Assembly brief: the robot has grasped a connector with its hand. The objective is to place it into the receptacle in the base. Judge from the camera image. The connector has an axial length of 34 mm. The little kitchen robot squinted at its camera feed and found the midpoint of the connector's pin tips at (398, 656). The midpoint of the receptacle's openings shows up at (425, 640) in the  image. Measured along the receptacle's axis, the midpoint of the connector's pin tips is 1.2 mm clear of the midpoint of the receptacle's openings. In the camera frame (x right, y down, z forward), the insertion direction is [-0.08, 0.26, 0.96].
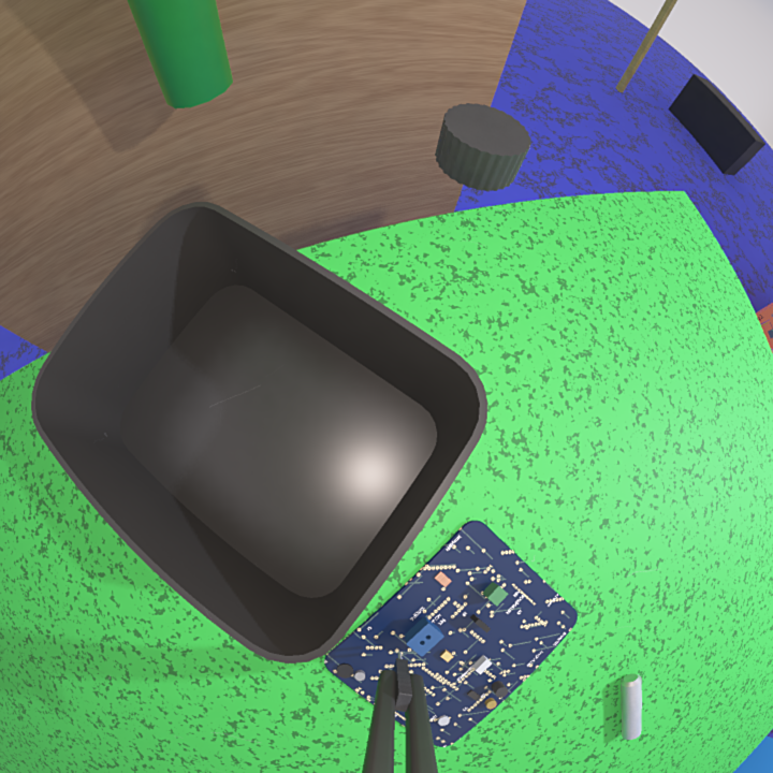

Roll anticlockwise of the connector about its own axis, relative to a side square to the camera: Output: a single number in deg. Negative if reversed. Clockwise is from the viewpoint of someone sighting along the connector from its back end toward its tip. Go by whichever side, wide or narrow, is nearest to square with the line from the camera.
-18

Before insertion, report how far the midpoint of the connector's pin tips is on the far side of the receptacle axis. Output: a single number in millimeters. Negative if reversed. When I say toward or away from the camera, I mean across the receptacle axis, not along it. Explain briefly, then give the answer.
Tip at (398, 656), receptacle at (425, 640)
Gap along the axis ≈ 1.2 mm
Pushed straight in, it lands at (398, 655)
Its miss has a component of 6.5 px further from the camera
Scale that way ≈ 2.06 px/mm
Offset = 6.5 / 2.06 = 3.2 mm
Answer: +3.2

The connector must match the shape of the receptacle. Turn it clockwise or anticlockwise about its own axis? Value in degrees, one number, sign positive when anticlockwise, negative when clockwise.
-32

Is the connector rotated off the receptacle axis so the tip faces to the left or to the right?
Right

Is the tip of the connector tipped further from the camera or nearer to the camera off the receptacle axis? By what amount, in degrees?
Nearer, 2 degrees
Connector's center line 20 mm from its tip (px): (400, 681)
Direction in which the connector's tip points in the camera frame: [-0.01, 0.20, 0.98]
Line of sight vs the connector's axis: 29 degrees
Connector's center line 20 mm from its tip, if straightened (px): (404, 678)
